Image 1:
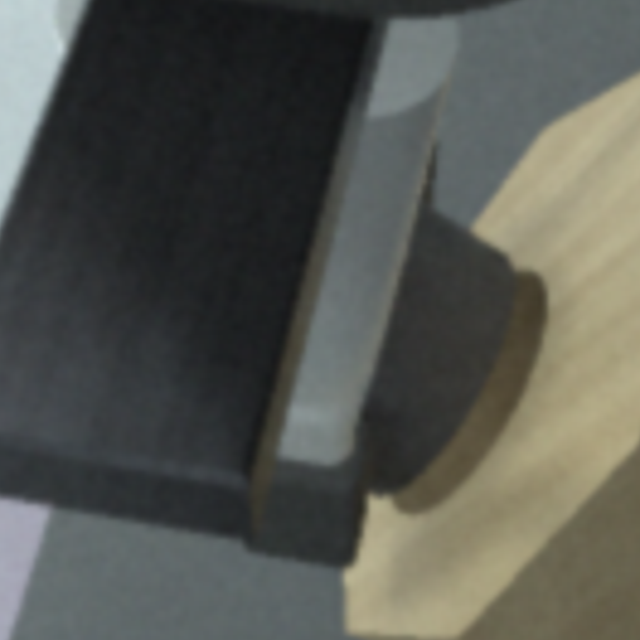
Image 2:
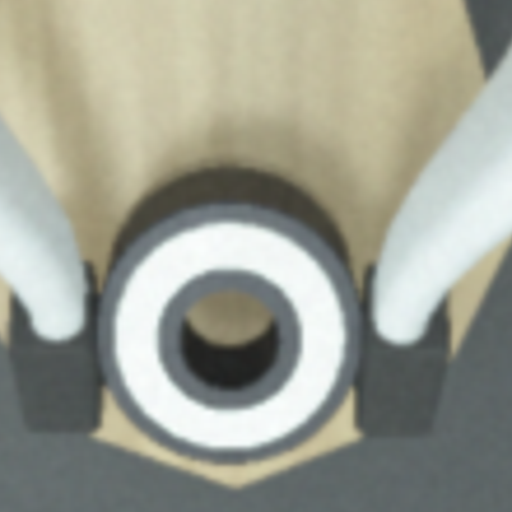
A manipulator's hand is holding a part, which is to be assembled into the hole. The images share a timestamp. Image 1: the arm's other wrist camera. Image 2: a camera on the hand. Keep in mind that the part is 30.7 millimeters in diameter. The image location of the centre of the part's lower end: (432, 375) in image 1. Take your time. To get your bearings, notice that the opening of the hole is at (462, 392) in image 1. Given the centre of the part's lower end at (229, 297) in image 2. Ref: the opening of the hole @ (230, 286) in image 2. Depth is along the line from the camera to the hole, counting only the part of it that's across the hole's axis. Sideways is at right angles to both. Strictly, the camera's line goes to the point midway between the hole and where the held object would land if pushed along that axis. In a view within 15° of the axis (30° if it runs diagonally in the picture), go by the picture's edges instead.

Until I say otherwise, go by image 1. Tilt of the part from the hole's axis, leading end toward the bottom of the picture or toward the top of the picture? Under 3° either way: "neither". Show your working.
Leading end at (432, 375)
10 mm back along its center line: (359, 333)
If it were straight, that would be at (359, 333)
The difference has a component of 0.1 px toward the top of the picture
At about 9.27 px/mm, that's 0.1 / 9.27 = 0.0 mm
Its back end leans asin(0.0 / 10) = 0° that way
Answer: neither
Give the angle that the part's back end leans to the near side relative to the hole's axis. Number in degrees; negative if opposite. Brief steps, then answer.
If it were straight, the part would be seen about 69° from end-on
It's seen about 69° from end-on
Its back end leans 69 - 69 = 0°
Answer: 0
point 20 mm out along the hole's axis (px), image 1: (316, 309)
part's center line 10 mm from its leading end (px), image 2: (229, 326)
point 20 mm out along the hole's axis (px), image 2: (229, 343)
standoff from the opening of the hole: 4.4 mm
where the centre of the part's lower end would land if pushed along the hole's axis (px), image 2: (230, 286)
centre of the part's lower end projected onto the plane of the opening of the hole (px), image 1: (462, 392)
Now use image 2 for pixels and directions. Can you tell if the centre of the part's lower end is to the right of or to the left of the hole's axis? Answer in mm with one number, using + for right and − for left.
0.0
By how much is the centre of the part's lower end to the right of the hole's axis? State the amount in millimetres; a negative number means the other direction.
0.0
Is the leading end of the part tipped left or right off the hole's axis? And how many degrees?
0°
